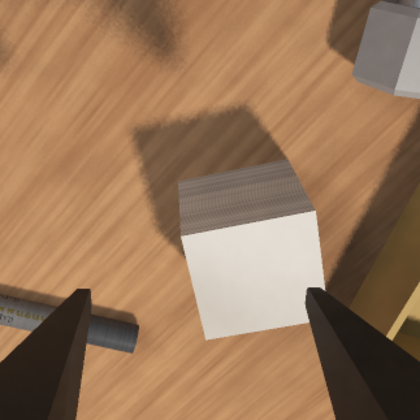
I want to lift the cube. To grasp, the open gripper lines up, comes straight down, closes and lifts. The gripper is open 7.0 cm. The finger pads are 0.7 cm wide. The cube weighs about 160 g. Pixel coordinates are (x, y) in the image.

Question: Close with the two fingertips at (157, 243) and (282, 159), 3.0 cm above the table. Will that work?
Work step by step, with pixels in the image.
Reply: Way in: clear.
The fingers overlap it by 2.6 cm from their tips.
They meet a corner or a slope.
That's too steep for friction to hold.
Answer: No
